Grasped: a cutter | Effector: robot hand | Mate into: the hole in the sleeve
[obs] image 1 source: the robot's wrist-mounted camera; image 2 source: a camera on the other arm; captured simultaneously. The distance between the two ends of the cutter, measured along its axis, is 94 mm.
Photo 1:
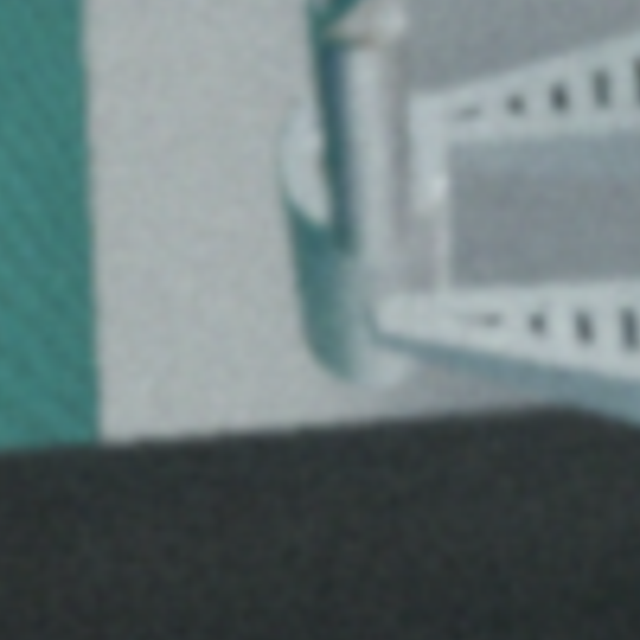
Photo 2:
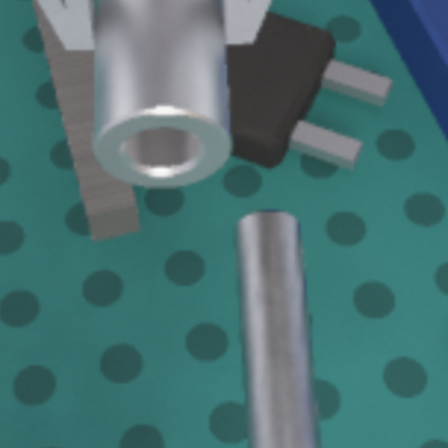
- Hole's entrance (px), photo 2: (162, 152)
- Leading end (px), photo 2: (266, 223)
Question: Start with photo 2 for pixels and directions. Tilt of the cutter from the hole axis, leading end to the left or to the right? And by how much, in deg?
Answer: 0 degrees
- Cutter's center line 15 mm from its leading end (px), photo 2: (276, 343)
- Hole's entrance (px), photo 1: (362, 155)
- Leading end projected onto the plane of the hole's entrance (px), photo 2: (260, 146)
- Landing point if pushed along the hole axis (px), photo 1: (373, 269)
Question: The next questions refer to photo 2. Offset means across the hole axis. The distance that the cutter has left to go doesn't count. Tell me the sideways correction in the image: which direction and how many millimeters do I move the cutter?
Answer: Left, 12 mm
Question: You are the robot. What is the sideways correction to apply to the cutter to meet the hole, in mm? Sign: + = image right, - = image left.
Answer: -12 mm
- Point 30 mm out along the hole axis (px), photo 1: (351, 7)
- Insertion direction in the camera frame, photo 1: [0.02, 0.45, 0.89]
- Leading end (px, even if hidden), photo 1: (370, 225)
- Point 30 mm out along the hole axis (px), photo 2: (168, 387)
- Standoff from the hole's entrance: 11 mm
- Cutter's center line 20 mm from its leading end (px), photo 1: (364, 129)
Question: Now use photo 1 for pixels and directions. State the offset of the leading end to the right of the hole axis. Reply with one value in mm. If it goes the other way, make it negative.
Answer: 0
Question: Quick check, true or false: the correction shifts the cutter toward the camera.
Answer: False
